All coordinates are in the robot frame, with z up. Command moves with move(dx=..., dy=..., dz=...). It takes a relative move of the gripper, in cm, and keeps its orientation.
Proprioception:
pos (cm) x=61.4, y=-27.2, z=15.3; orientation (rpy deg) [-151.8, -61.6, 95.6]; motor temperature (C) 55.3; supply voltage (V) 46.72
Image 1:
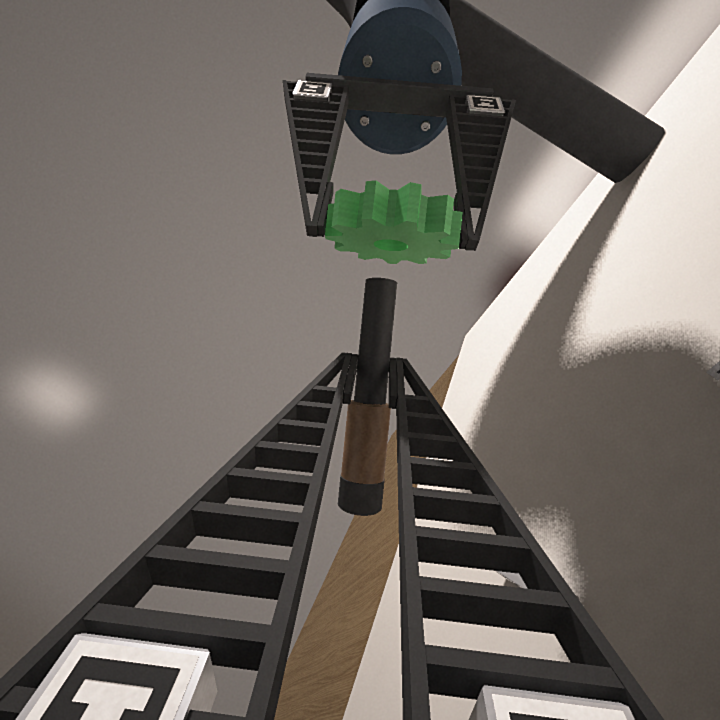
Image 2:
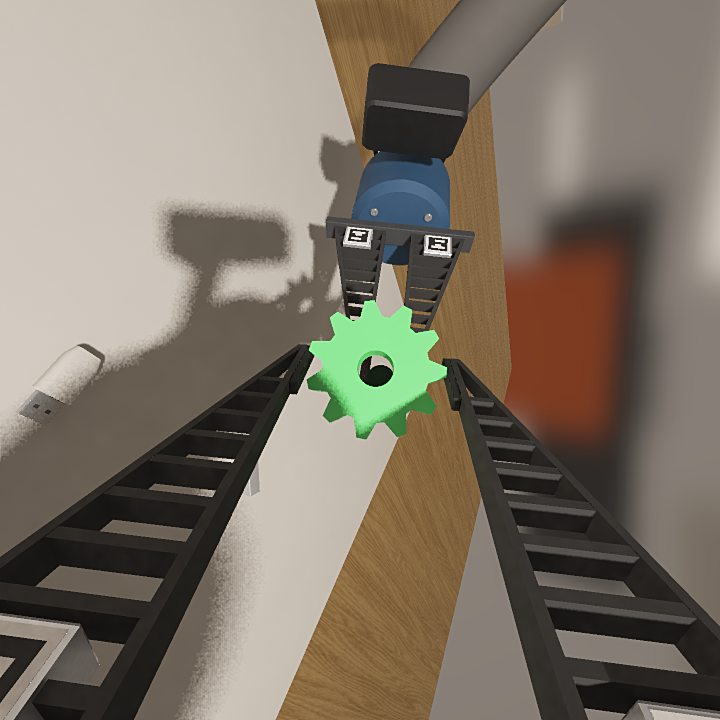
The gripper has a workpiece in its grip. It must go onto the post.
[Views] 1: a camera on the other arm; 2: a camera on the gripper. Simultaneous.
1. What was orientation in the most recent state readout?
[-151.8, -61.6, 95.6]
